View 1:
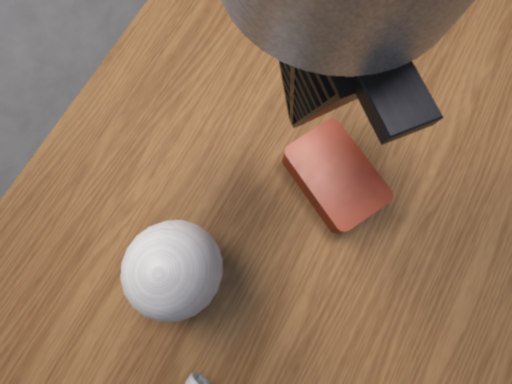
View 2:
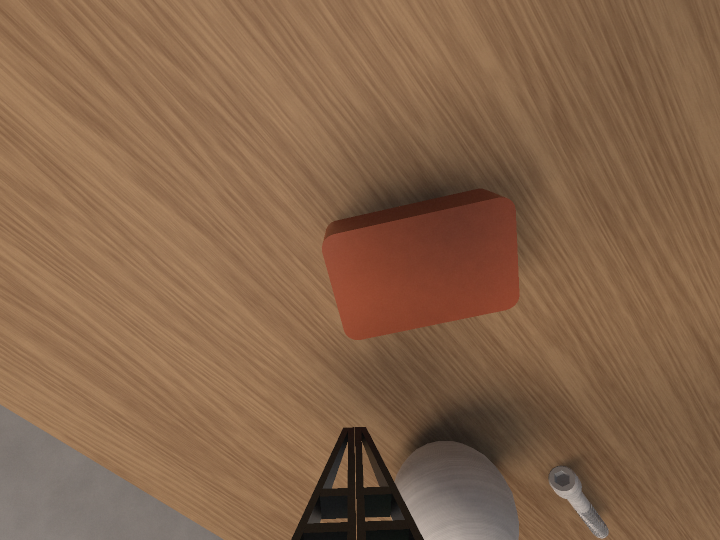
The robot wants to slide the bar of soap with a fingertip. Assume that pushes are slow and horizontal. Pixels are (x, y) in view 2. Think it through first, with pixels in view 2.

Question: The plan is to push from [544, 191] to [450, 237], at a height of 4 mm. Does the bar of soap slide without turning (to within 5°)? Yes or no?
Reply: Center of mass: [419, 264]
Looking along the push, its line passes 2 mm right of the center of mass.
That leaves almost no lever to turn it.
Answer: Yes
